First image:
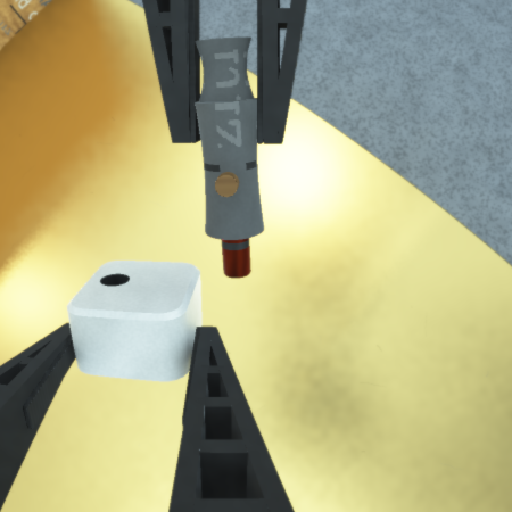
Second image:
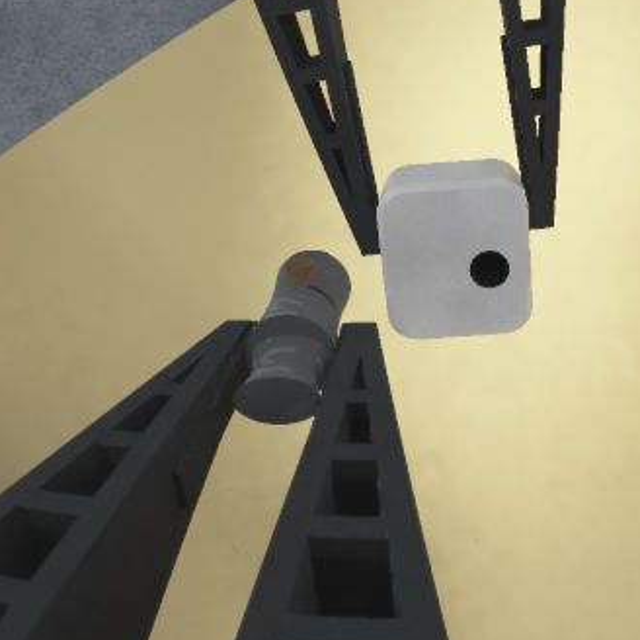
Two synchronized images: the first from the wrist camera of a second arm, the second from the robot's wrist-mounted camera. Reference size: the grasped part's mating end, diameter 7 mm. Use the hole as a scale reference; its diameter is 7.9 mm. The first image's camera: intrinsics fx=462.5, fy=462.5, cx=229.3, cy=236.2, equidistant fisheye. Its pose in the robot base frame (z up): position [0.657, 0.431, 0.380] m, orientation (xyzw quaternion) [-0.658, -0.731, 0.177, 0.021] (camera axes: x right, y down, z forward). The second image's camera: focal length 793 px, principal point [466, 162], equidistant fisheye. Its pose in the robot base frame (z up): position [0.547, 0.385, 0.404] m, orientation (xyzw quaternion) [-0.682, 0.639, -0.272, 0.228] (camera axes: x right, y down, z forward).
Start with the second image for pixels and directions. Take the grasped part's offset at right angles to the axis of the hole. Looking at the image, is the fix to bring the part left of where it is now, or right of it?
The fix is to bring it right.

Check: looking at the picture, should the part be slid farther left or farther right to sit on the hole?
Farther right

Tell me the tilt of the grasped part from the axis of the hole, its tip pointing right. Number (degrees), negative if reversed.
-3

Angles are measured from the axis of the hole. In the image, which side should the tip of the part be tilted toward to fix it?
Right

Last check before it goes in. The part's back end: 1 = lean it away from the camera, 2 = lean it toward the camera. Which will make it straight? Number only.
1

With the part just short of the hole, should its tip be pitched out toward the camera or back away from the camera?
Out toward the camera
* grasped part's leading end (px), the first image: [237, 272]
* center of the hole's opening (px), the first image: [114, 279]
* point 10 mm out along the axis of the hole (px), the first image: [111, 245]
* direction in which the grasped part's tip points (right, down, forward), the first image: [0.06, 0.94, 0.34]
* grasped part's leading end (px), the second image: [319, 266]
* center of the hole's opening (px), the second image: [489, 269]
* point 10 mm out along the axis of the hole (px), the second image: [491, 287]
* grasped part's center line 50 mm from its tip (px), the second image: [283, 380]
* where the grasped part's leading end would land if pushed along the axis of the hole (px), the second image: [324, 256]
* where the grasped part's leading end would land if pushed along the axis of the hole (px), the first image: [237, 293]

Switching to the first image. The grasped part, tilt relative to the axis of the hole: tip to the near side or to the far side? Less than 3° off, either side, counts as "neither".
neither

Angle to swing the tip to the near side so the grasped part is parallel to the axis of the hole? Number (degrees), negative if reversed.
1
